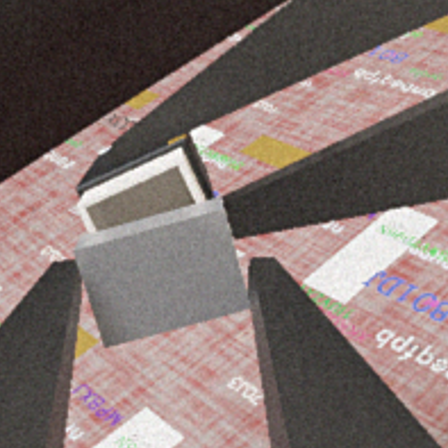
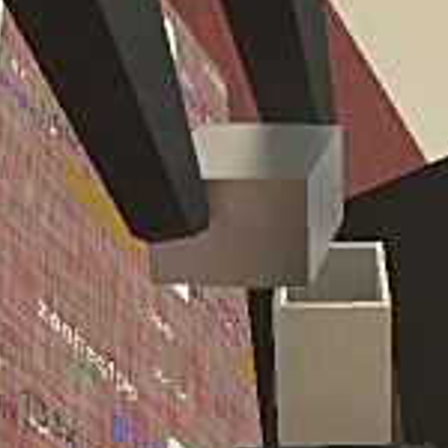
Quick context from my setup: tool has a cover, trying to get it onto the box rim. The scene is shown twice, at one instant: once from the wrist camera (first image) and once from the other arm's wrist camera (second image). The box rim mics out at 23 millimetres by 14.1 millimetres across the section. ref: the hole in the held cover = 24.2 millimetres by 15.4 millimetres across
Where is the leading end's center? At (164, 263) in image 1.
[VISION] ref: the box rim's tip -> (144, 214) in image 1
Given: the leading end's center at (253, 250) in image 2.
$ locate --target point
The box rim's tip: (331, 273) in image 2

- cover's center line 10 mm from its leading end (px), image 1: (163, 275)
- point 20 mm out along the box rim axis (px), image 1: (141, 234)
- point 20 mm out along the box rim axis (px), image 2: (327, 121)
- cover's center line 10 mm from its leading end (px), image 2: (250, 174)
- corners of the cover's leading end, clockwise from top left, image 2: (206, 217), (343, 220), (310, 290), (150, 285)
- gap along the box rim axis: 3.3 mm
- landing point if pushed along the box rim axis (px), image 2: (254, 274)
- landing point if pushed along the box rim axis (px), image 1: (165, 259)
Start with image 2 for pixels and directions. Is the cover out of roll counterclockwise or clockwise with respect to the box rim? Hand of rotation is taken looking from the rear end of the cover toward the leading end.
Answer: clockwise
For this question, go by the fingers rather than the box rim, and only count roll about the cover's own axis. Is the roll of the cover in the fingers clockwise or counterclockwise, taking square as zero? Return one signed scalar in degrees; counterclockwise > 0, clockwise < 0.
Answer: +15.6
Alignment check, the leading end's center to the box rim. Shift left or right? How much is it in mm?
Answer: 9.8 mm right
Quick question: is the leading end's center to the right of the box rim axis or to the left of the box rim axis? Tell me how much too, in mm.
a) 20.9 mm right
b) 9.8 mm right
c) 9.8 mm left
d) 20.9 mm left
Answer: c
